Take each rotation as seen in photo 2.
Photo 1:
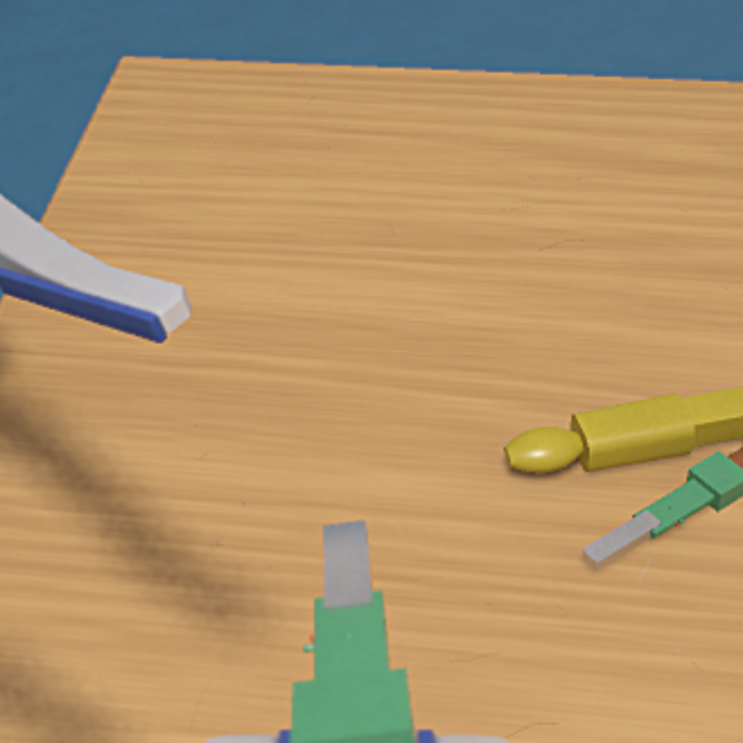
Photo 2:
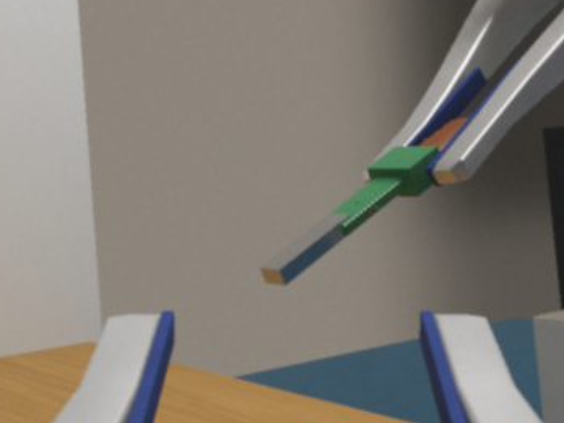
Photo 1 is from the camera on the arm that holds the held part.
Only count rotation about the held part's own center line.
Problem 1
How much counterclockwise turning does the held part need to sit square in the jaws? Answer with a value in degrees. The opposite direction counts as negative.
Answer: 8
